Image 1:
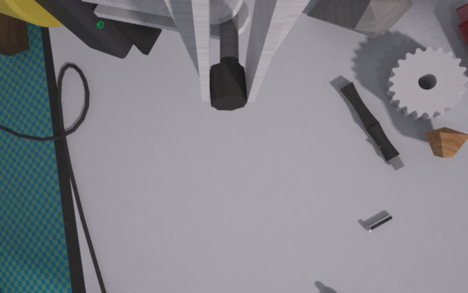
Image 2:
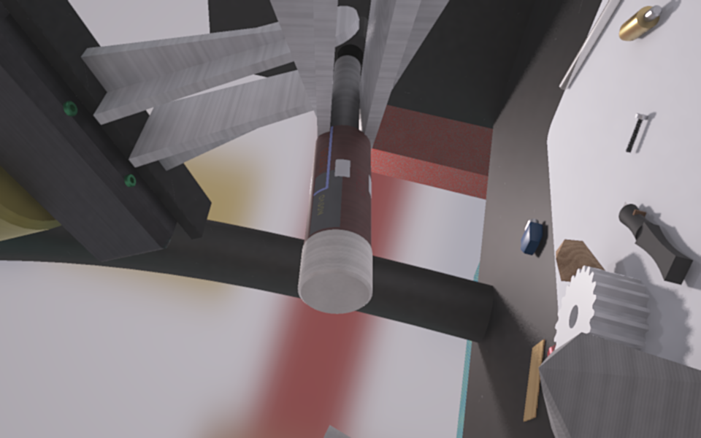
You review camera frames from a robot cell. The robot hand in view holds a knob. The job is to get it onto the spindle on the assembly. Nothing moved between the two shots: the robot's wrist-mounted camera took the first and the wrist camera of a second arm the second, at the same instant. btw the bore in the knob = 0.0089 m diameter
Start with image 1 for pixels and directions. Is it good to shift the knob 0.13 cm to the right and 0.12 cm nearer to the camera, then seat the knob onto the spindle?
Not yet. Tilt the knob's tail end 4° to the left, pivoting on its leading end. Then make that move, and slide it straight on.

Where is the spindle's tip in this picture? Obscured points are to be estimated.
x=229, y=61

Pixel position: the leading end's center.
x=226, y=69

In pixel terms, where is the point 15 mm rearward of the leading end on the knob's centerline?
x=229, y=100

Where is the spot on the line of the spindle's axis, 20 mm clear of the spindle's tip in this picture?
x=229, y=102

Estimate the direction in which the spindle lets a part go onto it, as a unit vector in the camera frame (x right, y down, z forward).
[-0.01, -0.96, 0.28]

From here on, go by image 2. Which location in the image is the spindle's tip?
x=347, y=67

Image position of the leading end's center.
x=350, y=57

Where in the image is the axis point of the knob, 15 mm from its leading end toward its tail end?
x=352, y=38

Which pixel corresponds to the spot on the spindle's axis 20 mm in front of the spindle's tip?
x=349, y=37

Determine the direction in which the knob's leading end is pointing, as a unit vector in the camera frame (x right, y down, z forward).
[-0.05, 0.67, -0.74]

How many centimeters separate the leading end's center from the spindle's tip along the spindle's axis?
0.37 cm

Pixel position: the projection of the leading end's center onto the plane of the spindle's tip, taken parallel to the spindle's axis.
x=350, y=63

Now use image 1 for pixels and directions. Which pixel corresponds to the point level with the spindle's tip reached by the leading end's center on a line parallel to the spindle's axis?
x=226, y=62

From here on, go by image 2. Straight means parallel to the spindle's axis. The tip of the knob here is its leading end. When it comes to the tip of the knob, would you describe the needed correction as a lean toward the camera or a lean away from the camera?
Away
